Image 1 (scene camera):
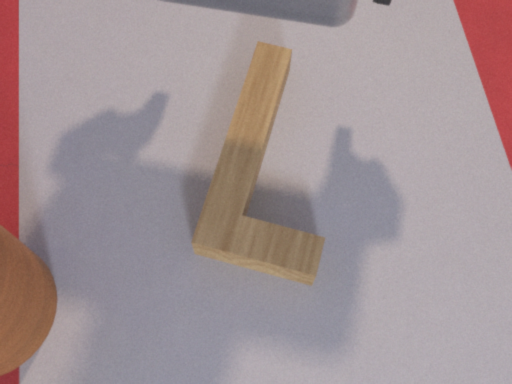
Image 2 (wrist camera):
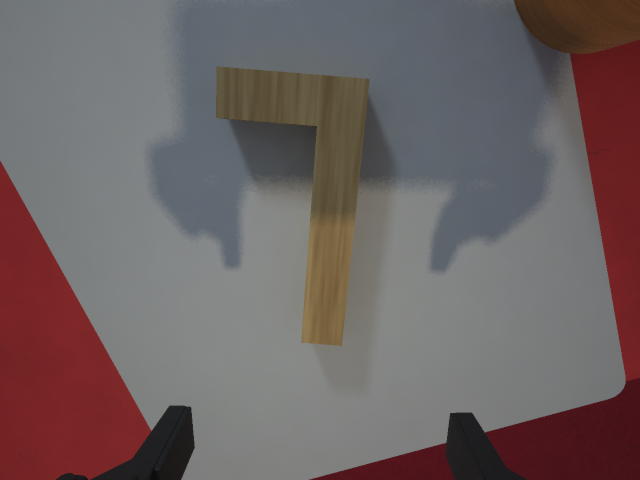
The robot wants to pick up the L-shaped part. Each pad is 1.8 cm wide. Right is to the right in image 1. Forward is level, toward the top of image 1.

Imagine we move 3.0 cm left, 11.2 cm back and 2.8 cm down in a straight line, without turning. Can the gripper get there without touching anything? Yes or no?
Yes
